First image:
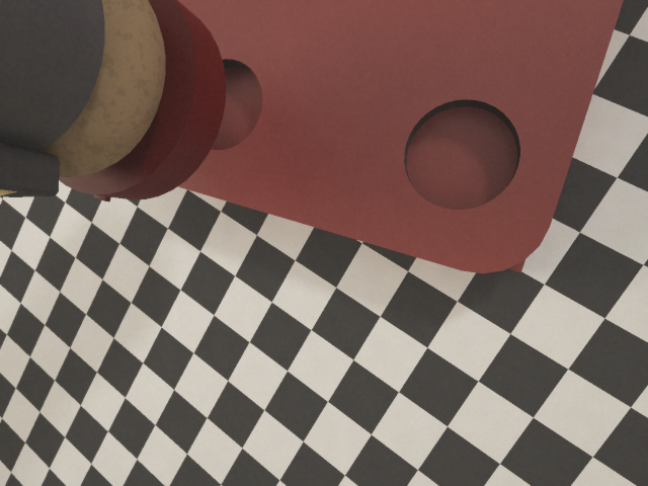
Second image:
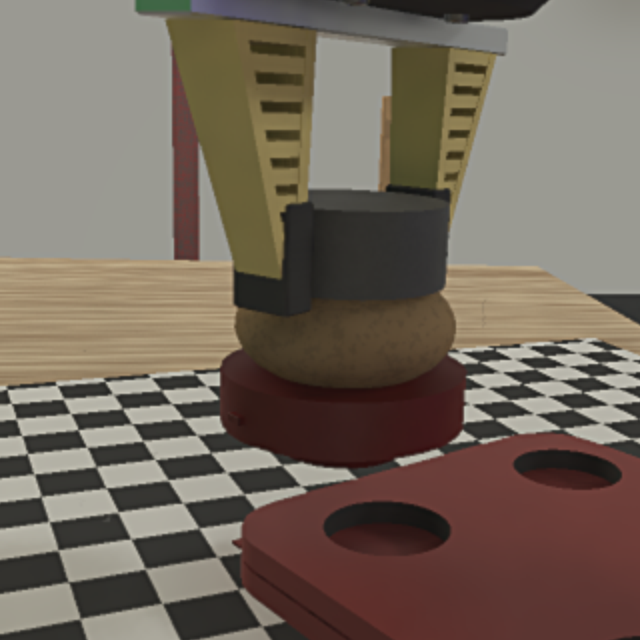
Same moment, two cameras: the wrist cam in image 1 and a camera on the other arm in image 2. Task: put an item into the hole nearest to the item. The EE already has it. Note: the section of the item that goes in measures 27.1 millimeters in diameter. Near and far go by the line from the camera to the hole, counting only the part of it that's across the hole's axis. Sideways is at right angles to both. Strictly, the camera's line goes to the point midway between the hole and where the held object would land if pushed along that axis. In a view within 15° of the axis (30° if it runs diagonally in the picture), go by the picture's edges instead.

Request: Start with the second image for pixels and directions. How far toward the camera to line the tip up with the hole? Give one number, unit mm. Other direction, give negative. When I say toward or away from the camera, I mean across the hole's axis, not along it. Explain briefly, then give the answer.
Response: The second image: tip at (342, 446), hole at (387, 527)
The first image: tip at (157, 108), hole at (221, 104)
Let g be the gap along the axis, d the offset away from the second image's camera, and s the offset to the right in the second image
s ≈ -10.3 mm
In the second image it looks 16.3 mm out along the axis: 0.91 g + 0.42 d + 0.01 s = 16.3
In the first image it looks 13.9 mm out along the axis: 0.6 g + 0.73 d - 0.32 s = 13.9
Solving: g = 18.2 mm, d = -0.5 mm
Answer: -0.5
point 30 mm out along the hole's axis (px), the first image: (150, 62)
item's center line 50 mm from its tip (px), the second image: (350, 207)
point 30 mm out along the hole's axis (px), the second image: (393, 394)
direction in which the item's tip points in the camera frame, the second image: [-0.05, 0.97, 0.24]
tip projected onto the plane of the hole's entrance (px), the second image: (339, 526)
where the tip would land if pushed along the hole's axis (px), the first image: (198, 127)
